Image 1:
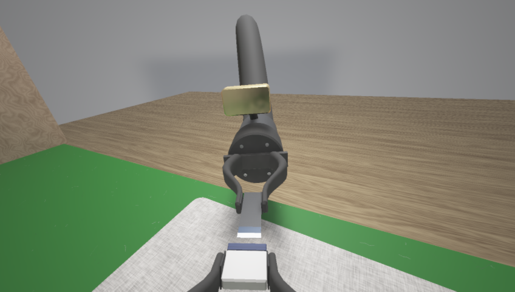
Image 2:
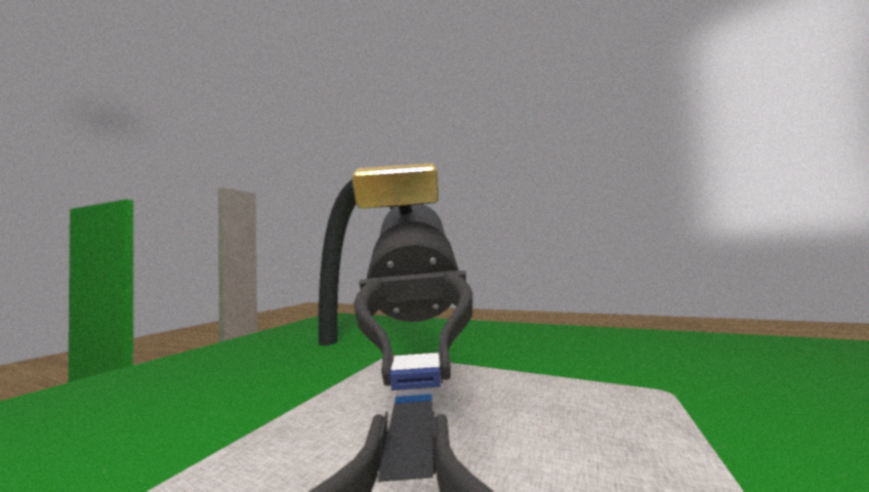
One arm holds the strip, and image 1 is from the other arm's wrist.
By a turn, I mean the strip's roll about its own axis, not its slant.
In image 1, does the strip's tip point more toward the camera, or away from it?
toward
